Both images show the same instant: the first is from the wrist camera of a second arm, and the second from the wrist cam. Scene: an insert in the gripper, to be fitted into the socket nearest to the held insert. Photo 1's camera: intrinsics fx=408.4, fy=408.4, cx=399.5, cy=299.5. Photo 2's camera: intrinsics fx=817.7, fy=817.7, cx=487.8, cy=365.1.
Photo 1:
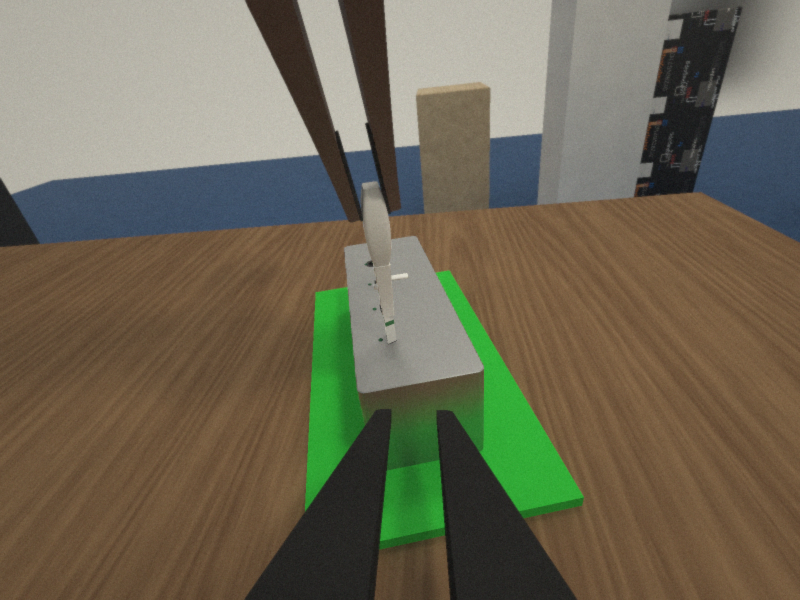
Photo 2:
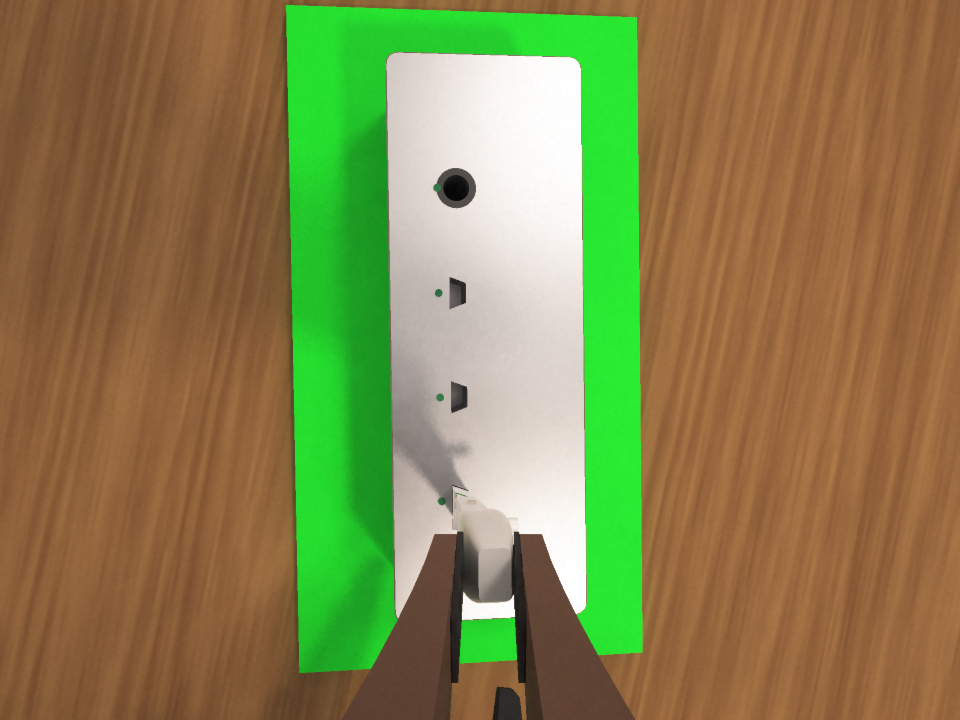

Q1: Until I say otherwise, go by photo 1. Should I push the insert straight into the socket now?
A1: Yes. It's lined up and straight, so push it straight in.
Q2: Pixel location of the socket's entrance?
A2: [391, 338]
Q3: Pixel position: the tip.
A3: [391, 338]
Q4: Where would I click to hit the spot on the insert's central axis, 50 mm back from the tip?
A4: [377, 234]
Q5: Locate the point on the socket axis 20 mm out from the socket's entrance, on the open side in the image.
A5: [386, 300]
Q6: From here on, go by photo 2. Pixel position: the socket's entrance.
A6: [460, 500]
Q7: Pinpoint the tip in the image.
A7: [460, 501]
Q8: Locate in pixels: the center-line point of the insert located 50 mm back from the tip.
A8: [482, 548]
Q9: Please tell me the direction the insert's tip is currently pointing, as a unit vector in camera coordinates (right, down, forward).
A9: [-0.12, -0.02, 0.99]
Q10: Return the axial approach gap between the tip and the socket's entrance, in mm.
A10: 0.2 mm
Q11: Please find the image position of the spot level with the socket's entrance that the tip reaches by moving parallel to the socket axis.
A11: [460, 500]
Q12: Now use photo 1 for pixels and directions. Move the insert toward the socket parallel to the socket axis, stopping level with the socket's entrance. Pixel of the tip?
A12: [391, 338]
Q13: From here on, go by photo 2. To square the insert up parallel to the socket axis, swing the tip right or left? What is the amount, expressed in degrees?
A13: Right, 0.1 degrees
